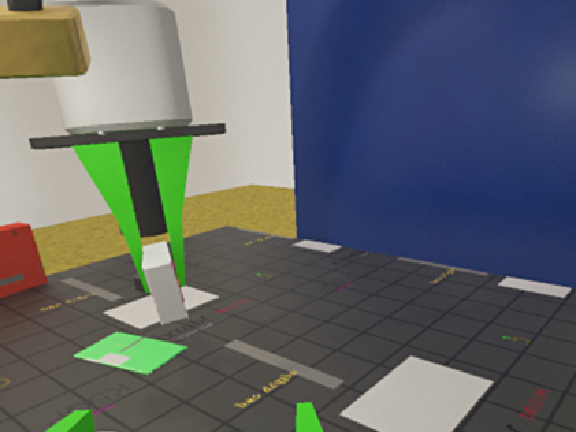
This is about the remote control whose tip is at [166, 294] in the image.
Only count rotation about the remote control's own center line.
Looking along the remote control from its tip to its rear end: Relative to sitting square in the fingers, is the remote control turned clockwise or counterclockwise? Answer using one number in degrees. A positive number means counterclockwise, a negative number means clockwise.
+6

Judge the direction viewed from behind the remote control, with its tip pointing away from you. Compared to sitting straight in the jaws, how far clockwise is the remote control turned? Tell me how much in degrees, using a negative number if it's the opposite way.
+6

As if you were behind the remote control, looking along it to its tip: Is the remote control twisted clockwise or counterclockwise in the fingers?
Clockwise
